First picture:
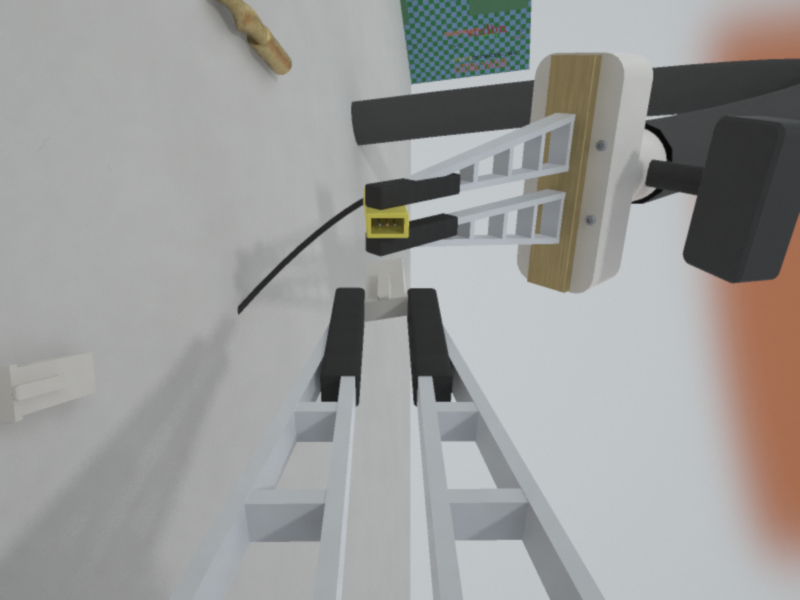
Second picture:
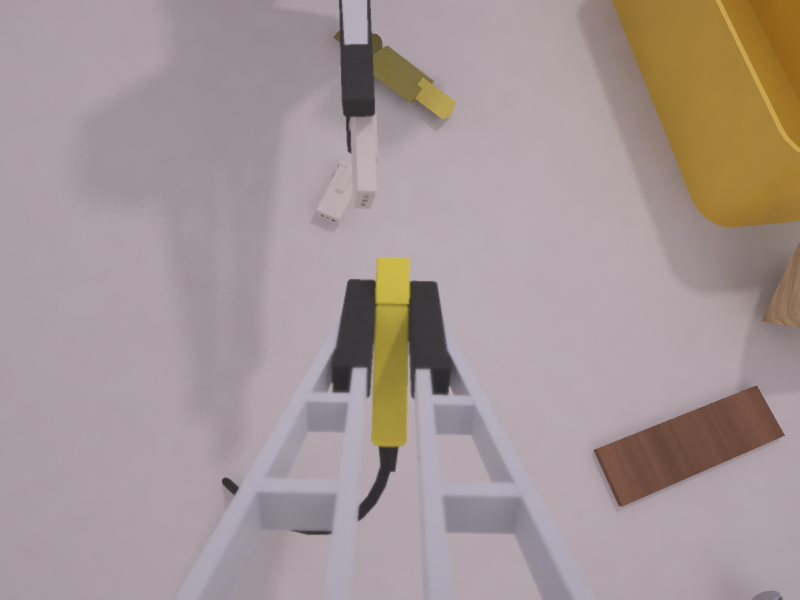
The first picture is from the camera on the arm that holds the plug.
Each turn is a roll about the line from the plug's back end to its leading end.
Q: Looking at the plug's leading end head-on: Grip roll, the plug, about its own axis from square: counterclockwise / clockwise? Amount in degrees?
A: Clockwise, 10°
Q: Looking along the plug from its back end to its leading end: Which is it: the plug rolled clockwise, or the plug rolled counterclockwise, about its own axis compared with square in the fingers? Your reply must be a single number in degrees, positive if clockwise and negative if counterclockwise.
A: -10
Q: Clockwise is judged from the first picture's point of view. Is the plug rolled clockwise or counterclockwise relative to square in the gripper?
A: Counterclockwise
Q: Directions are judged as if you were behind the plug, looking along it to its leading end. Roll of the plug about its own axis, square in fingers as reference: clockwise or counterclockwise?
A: Counterclockwise
